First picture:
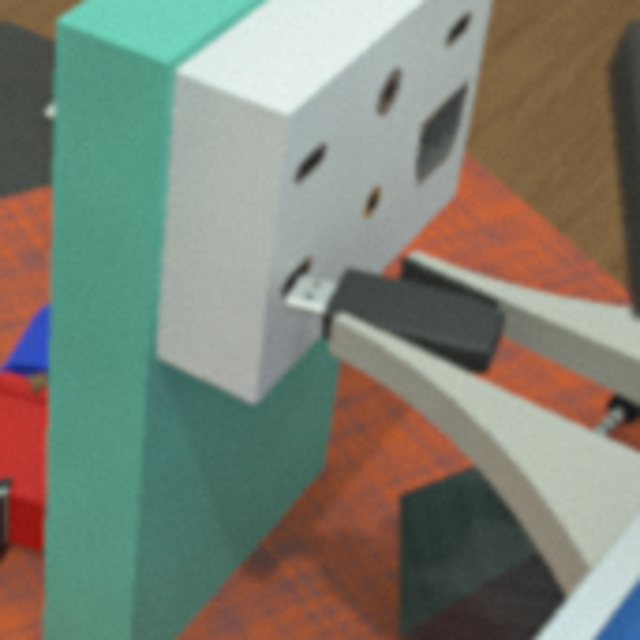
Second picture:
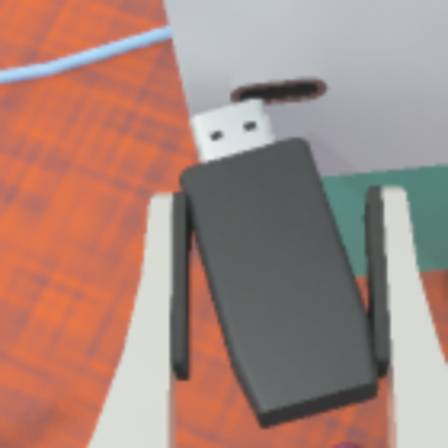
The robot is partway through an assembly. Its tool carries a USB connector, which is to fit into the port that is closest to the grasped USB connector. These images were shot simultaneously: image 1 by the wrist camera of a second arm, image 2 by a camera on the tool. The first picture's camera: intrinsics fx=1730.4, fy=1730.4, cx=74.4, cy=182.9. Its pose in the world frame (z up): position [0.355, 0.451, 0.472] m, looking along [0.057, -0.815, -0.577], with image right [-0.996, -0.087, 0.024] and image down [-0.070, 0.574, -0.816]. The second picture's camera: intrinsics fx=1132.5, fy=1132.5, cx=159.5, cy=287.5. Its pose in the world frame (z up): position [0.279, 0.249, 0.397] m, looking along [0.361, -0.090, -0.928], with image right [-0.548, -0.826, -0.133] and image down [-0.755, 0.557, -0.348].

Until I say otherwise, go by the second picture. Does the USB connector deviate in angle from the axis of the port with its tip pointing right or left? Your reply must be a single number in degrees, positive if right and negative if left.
-11
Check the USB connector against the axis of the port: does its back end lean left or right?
Right
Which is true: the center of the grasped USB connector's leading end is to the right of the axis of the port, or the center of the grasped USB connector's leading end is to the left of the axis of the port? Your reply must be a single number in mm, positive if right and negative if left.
-5.8
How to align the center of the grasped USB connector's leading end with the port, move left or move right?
Right
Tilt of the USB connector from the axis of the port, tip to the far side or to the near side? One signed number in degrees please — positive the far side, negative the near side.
3
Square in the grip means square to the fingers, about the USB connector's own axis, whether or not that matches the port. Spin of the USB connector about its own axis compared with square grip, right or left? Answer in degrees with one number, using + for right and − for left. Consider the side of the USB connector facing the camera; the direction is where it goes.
-2
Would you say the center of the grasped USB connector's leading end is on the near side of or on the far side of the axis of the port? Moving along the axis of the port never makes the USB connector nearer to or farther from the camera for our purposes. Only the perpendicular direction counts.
Near side
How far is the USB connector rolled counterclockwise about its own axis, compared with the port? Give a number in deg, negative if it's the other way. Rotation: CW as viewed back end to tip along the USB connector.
-1
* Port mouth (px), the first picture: (296, 276)
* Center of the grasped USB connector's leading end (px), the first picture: (293, 291)
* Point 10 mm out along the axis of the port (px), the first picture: (348, 299)
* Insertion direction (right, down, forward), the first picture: [-0.81, -0.35, 0.47]
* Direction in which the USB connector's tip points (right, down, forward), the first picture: [-0.91, -0.22, 0.35]
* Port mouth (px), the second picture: (278, 92)
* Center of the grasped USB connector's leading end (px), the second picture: (226, 111)
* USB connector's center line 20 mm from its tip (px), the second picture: (277, 275)
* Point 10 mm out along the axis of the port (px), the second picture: (286, 175)
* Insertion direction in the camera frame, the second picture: [-0.05, -0.93, 0.36]
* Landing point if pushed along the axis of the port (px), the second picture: (224, 90)
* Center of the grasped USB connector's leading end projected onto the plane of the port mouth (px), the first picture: (280, 286)
